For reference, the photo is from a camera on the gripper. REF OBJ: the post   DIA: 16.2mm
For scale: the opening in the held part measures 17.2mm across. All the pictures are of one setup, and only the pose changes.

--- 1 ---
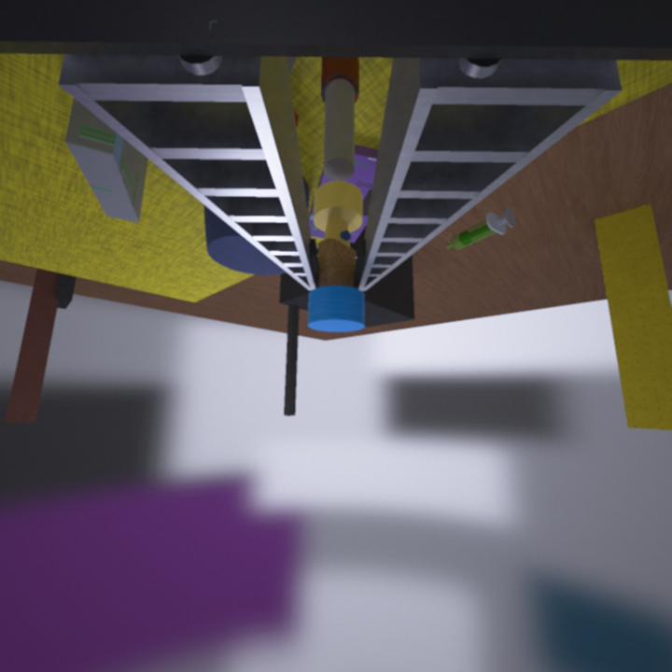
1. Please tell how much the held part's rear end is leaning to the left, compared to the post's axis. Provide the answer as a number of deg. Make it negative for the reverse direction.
0.2
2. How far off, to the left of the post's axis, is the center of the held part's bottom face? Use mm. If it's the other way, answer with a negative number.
0.2
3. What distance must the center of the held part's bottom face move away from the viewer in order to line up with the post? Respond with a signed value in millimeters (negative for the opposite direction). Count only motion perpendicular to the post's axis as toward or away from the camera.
-6.7
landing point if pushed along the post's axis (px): (338, 179)
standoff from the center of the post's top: 10.7 mm

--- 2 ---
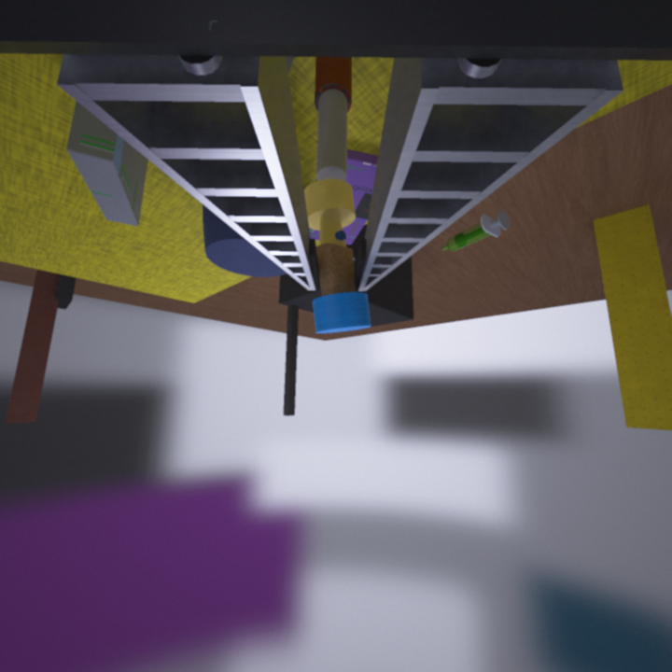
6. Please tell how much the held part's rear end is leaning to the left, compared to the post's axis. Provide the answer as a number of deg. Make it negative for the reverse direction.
-7.6
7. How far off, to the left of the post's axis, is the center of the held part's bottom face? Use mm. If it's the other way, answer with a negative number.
2.2
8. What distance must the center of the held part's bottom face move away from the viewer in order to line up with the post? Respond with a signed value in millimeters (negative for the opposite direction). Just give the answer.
4.5
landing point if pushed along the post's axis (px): (327, 171)
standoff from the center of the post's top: 12.5 mm

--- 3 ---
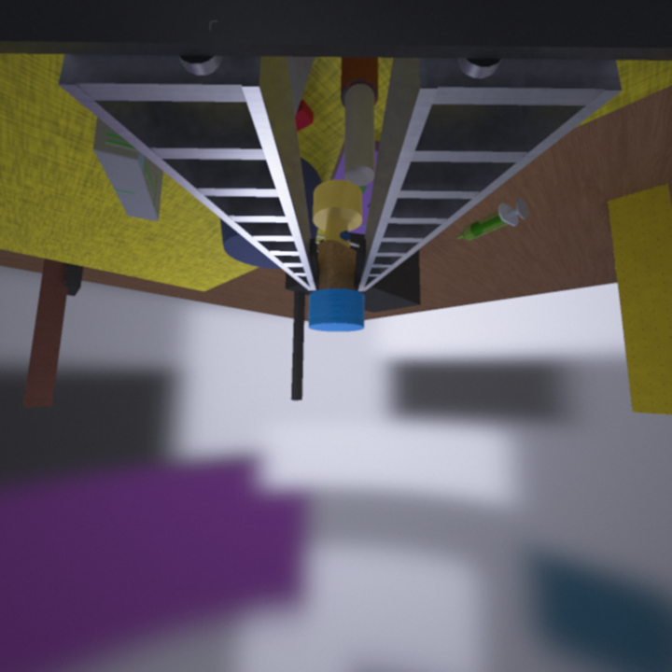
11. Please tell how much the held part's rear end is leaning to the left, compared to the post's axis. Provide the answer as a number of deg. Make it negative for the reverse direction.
0.0
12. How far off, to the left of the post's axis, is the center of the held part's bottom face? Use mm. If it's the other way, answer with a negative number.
11.3
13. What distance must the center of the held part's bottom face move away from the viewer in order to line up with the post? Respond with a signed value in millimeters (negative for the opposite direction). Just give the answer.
1.3
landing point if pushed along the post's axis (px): (338, 175)
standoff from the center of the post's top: 11.2 mm

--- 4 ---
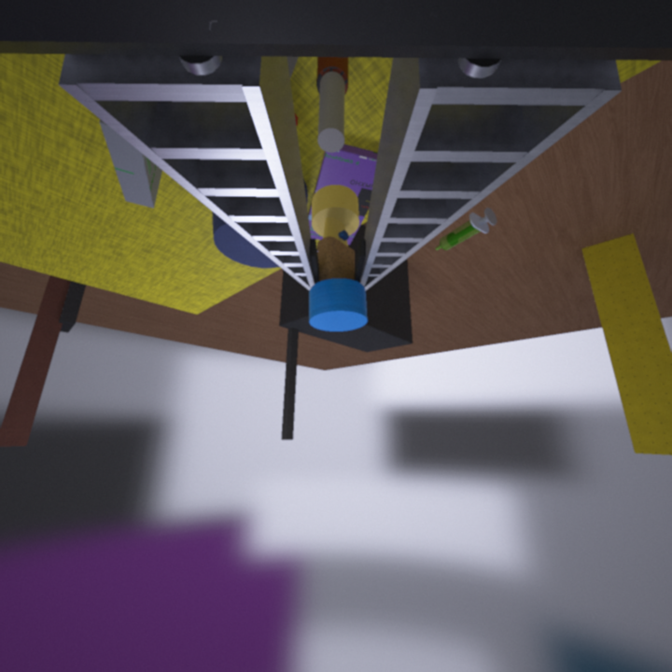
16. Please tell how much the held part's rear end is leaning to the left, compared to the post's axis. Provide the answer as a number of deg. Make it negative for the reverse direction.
-2.1
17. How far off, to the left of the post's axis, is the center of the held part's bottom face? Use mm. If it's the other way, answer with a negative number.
-2.9
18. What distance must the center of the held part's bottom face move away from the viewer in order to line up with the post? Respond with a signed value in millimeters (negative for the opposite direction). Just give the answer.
3.1
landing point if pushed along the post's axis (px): (336, 136)
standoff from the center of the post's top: 47.9 mm

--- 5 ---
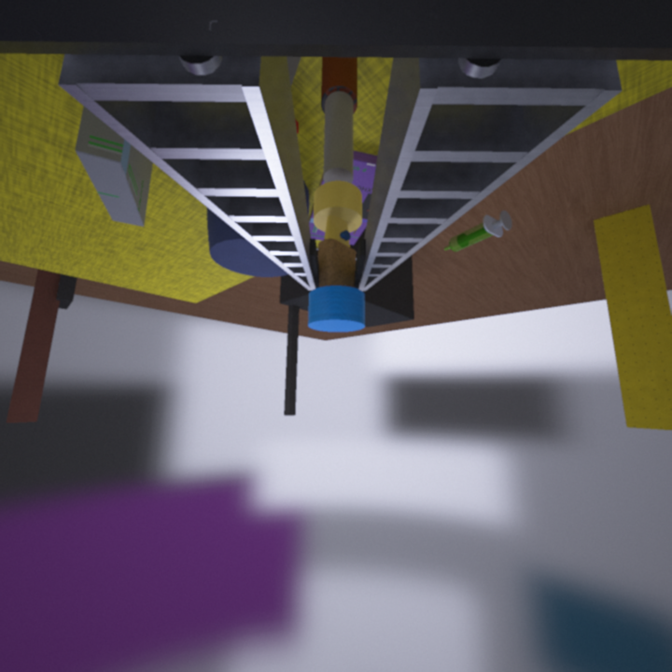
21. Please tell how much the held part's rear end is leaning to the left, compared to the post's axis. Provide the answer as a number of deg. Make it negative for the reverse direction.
0.0
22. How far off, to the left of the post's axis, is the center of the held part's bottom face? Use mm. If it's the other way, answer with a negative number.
0.0
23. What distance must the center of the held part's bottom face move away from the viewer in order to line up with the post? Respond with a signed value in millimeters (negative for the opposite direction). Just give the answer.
0.0
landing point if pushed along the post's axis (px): (338, 178)
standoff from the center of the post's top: 11.0 mm
